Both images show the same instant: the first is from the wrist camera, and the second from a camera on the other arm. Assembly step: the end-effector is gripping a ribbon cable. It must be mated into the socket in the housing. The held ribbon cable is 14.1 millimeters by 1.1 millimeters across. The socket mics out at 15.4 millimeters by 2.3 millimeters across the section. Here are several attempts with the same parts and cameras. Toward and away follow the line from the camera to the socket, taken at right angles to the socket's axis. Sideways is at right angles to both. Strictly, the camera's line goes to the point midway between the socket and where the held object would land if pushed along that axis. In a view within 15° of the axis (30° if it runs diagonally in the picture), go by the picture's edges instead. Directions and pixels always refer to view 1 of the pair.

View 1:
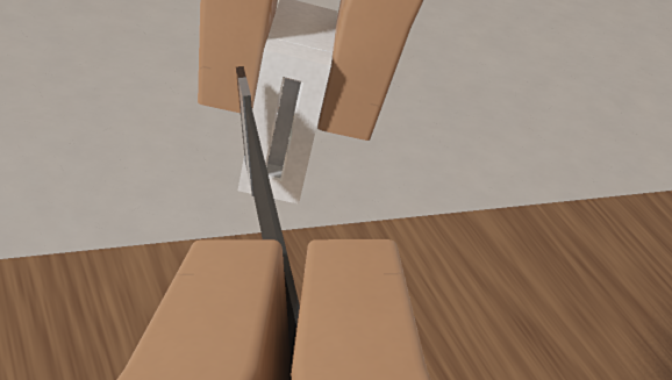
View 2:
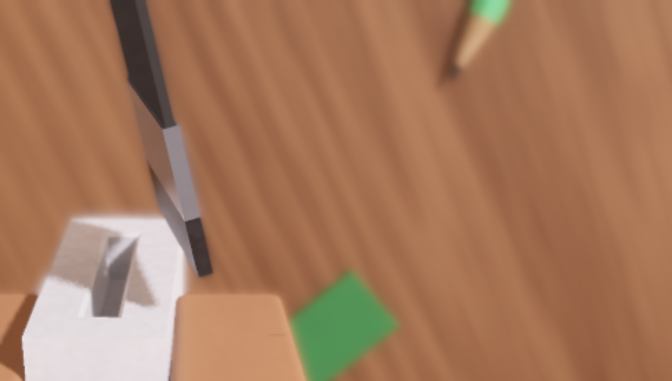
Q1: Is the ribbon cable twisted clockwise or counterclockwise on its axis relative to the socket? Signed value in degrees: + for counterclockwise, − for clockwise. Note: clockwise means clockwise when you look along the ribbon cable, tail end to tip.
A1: +14
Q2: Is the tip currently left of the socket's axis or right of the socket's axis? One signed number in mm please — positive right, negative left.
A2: -6
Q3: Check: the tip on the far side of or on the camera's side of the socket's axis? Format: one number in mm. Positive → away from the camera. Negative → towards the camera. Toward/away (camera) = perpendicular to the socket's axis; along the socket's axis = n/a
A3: -2
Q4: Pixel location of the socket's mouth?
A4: (282, 130)
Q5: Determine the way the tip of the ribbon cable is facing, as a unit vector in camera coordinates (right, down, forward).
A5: [-0.22, -0.55, 0.81]

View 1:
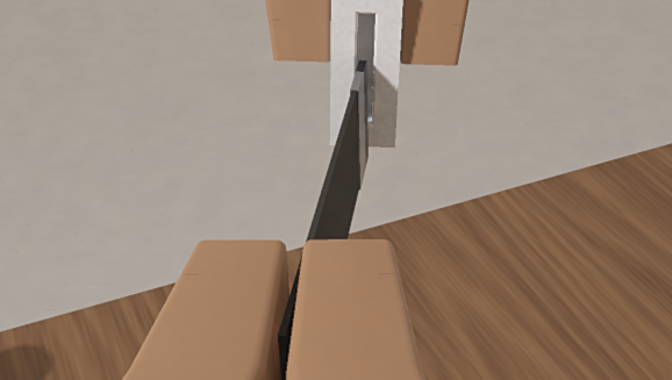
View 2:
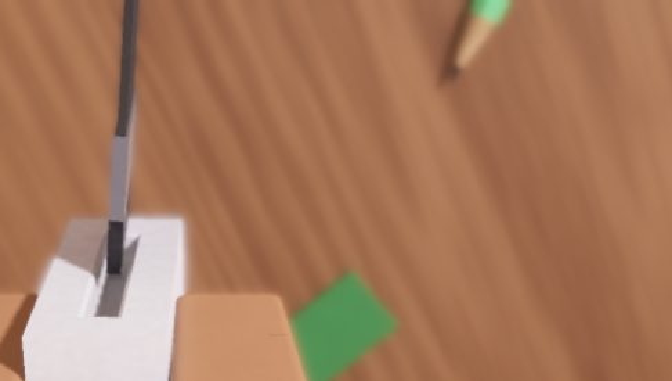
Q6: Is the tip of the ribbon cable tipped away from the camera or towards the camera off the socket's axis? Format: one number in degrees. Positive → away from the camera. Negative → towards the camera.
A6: -1
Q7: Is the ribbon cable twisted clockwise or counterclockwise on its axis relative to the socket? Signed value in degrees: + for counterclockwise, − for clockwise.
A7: +3
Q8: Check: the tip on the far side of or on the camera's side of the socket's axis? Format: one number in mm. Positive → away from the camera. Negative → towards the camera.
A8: +5
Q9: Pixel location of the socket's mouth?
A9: (364, 71)
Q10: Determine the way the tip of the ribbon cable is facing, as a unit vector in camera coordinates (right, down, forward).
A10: [0.08, -0.57, 0.82]

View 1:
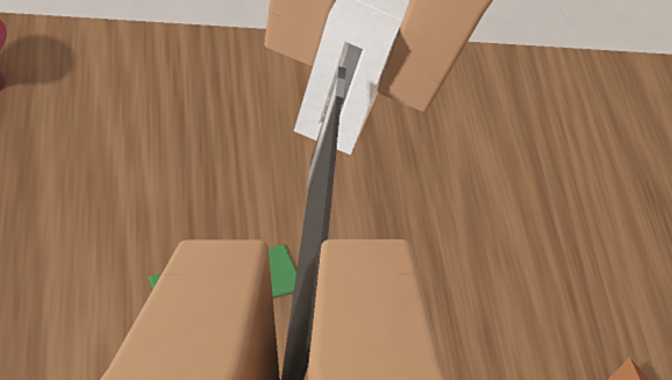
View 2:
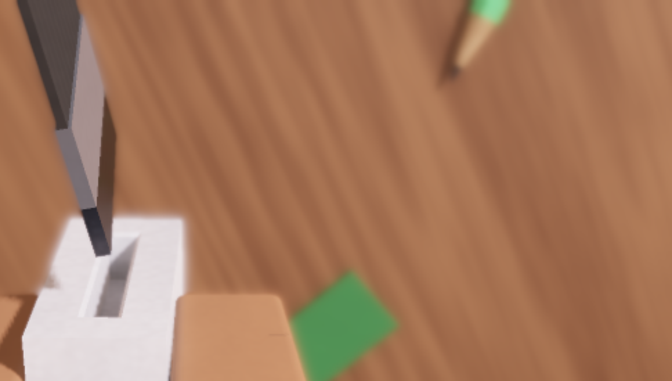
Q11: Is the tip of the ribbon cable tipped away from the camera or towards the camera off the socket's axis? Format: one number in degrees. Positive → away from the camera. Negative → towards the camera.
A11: +19
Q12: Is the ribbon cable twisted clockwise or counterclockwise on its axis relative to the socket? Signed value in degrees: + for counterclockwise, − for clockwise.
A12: +2
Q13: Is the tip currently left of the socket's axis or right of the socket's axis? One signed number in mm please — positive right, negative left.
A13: 0
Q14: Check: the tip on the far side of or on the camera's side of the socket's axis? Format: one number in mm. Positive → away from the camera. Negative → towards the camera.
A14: 0
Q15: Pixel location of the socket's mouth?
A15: (340, 88)
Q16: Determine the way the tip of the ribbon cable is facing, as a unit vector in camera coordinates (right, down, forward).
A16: [-0.01, -0.56, 0.83]

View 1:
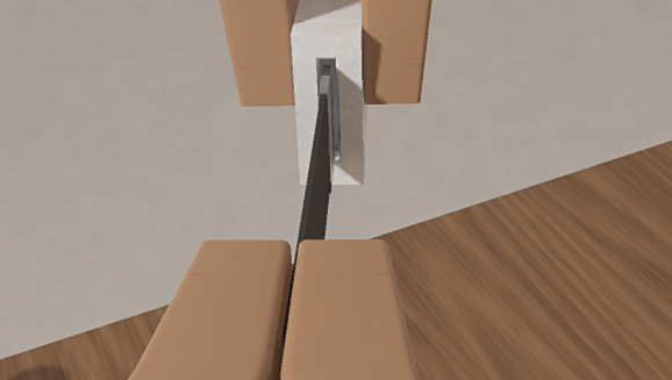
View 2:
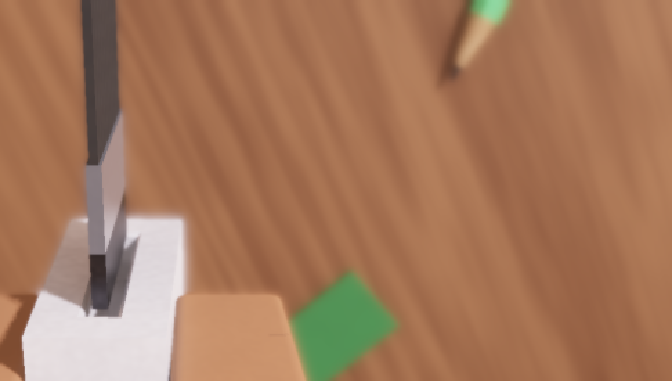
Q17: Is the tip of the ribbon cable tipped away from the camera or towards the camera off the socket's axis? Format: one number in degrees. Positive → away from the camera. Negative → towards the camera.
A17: 0
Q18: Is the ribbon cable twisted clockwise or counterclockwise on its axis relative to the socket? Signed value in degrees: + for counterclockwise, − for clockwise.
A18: 0
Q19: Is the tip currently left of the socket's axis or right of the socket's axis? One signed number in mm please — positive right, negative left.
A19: 0
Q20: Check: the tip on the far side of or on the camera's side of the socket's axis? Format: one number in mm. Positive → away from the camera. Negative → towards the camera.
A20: 0
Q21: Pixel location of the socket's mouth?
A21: (329, 113)
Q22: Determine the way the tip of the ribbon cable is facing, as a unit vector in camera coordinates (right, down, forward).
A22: [-0.01, -0.56, 0.83]

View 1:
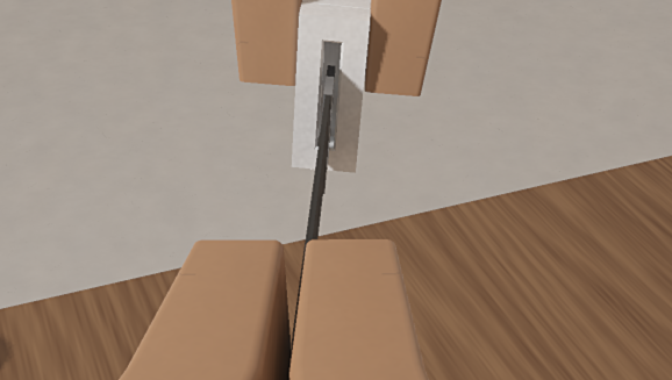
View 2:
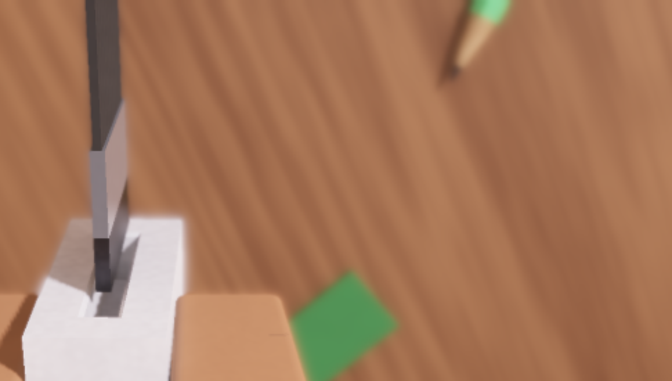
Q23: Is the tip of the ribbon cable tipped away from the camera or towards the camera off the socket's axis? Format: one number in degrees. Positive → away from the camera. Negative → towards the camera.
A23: 0
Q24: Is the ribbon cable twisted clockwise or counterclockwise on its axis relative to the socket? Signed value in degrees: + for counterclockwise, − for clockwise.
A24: 0
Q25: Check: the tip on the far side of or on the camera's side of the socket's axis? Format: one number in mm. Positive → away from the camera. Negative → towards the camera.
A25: +2
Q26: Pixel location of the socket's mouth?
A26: (328, 97)
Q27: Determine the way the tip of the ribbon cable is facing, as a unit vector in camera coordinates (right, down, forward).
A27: [-0.01, -0.56, 0.83]
